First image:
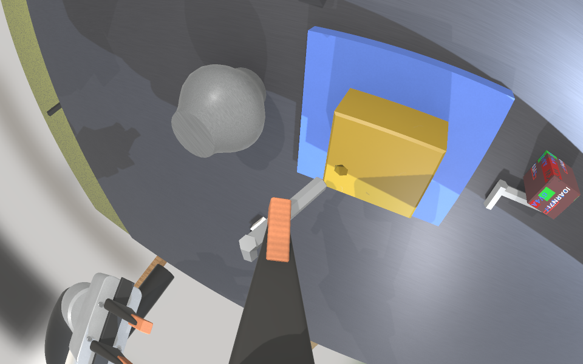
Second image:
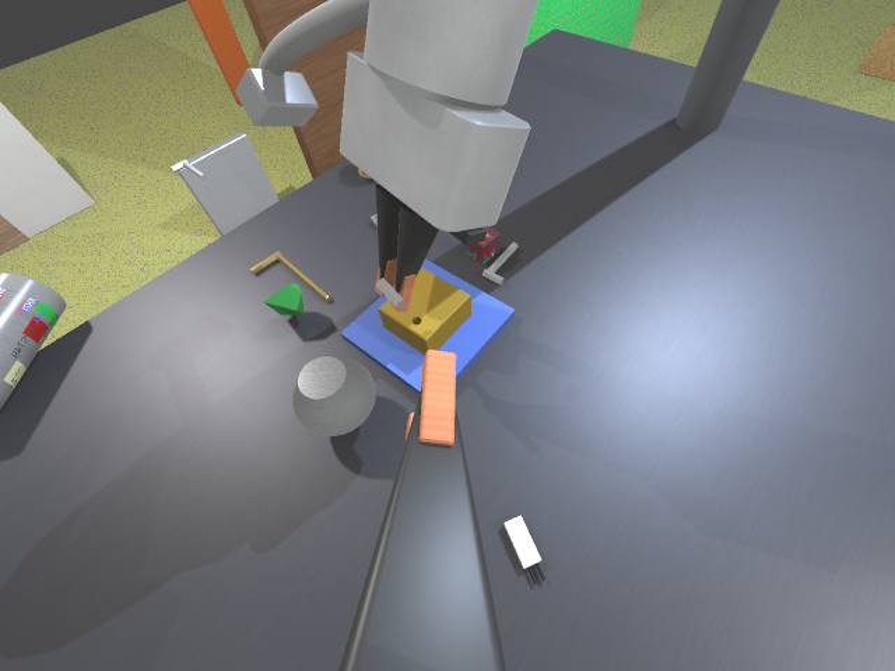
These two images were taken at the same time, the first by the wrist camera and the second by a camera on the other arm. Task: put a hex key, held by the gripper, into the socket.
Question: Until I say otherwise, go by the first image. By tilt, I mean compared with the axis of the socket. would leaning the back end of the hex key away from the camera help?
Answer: no

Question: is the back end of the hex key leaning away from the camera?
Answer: yes

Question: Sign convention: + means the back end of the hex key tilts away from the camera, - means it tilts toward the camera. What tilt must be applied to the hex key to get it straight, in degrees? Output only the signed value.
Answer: -12.9

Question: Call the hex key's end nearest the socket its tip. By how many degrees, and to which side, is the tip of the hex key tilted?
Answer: 17.9° to the right

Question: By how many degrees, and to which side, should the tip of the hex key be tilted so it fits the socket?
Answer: 17.9° to the left

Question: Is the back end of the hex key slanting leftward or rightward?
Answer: It slants leftward.

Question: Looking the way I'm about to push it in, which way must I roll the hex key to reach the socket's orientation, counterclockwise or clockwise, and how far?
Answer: Counterclockwise, 10.3°.

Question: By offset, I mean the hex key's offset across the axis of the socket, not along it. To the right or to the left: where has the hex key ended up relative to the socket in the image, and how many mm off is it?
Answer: To the left, 5 mm

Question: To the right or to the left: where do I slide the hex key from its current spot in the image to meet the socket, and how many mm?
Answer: To the right, 5 mm

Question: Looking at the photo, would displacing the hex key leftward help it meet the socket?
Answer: No

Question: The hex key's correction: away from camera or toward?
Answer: Away from the camera.

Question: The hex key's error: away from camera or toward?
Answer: Toward the camera.
